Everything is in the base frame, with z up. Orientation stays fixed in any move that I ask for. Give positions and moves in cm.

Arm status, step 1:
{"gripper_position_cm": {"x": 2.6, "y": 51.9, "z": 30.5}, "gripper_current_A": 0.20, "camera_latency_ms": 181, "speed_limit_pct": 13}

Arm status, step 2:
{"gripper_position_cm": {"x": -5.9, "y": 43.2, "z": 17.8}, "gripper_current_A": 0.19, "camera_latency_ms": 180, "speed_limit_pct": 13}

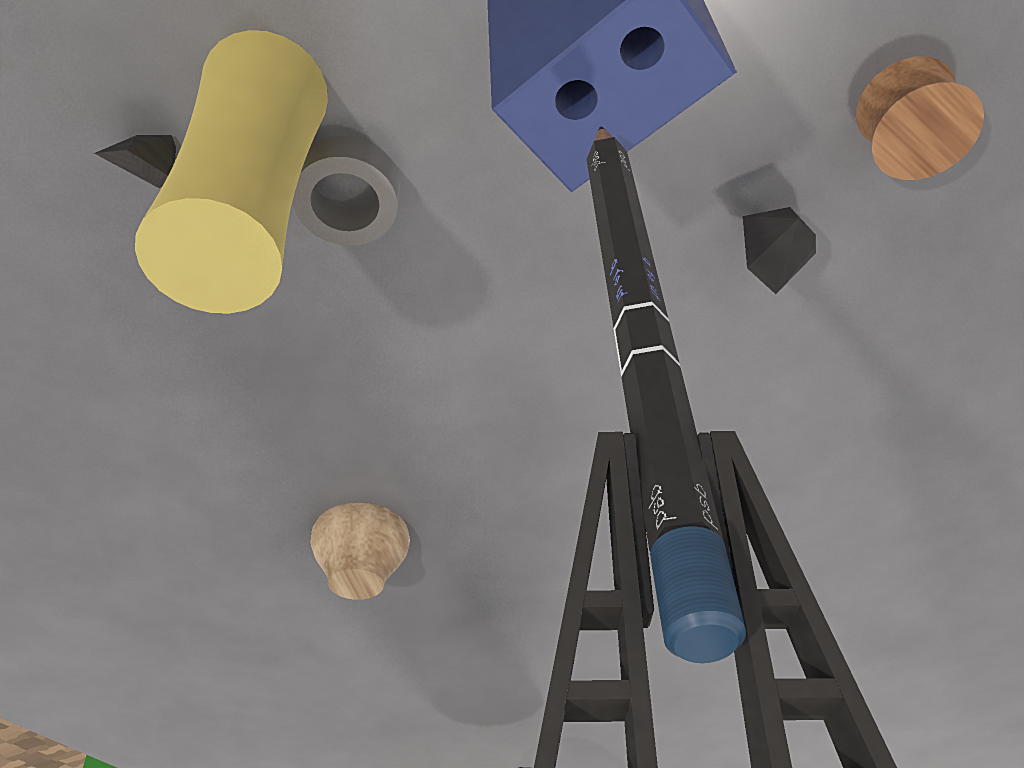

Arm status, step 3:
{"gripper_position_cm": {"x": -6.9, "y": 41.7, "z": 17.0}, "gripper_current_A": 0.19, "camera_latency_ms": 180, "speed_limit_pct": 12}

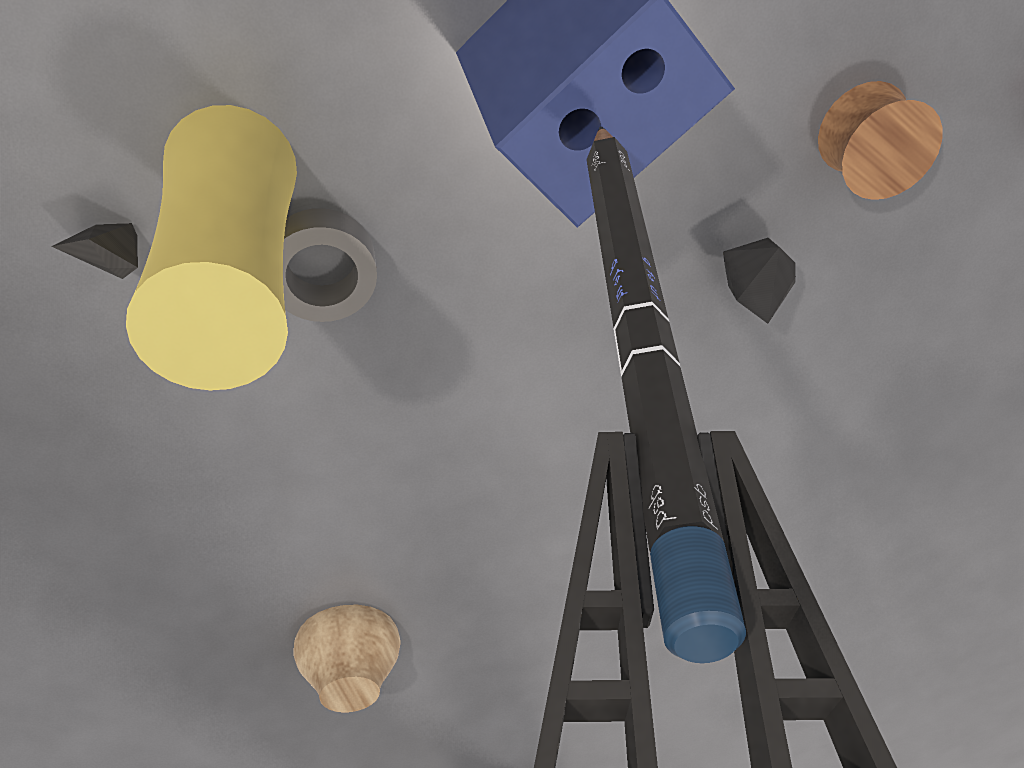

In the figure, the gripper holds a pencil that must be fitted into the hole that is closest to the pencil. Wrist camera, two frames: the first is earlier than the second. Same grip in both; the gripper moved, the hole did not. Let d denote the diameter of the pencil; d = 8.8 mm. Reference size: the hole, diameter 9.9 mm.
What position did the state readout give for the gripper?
{"x": -6.9, "y": 41.7, "z": 17.0}
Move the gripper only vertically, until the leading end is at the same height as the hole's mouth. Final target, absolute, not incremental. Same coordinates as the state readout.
{"x": -6.9, "y": 41.7, "z": 17.0}
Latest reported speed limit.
12%
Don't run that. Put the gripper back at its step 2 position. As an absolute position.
{"x": -5.9, "y": 43.2, "z": 17.8}
